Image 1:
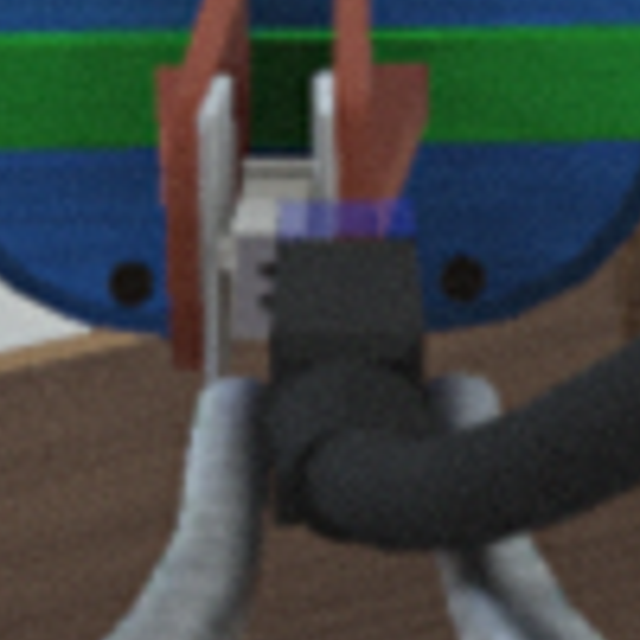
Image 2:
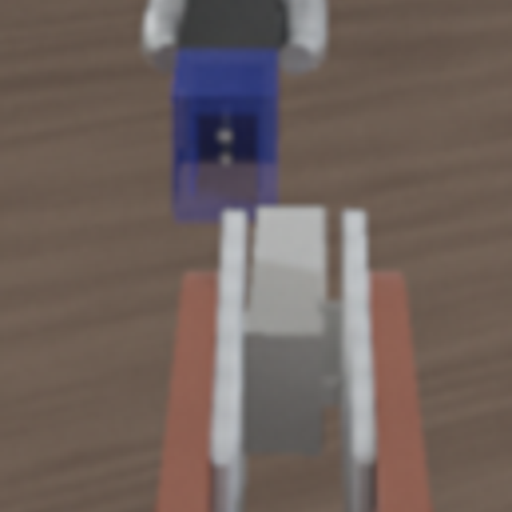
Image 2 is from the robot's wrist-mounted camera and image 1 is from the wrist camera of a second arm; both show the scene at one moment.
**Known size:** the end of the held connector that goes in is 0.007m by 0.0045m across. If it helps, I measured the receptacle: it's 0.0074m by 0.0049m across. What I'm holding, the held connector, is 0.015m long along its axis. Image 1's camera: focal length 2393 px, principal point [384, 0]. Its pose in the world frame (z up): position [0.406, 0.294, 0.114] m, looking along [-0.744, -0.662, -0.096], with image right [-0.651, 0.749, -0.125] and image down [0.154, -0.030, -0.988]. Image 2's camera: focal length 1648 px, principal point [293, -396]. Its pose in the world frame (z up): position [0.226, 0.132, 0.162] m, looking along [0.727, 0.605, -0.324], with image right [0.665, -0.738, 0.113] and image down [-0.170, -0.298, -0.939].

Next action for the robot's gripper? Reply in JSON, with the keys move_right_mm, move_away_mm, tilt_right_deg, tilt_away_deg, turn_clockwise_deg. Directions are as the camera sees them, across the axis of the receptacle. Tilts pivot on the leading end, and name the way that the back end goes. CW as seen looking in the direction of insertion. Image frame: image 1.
{"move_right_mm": 4.8, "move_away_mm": -2.8, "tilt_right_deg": -2, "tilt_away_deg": 0, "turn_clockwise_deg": 0}
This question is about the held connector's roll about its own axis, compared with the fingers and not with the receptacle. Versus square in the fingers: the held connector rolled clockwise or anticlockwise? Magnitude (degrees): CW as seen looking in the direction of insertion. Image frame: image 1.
0°
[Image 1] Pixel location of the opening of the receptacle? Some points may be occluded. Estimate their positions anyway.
[346, 283]
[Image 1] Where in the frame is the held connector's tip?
[267, 286]
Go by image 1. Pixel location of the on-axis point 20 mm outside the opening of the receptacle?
[345, 189]
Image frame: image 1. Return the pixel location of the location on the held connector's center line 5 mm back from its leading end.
[272, 262]
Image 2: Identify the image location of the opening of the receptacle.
[225, 159]
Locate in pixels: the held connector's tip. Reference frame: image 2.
[291, 250]
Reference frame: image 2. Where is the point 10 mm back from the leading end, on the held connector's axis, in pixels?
[285, 345]
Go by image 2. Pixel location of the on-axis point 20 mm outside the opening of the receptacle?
[211, 336]
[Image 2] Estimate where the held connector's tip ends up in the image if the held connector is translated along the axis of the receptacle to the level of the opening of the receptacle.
[291, 191]
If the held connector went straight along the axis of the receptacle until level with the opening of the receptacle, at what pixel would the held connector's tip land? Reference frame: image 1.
[264, 326]
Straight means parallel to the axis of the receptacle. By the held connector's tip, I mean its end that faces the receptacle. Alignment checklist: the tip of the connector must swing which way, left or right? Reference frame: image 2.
left
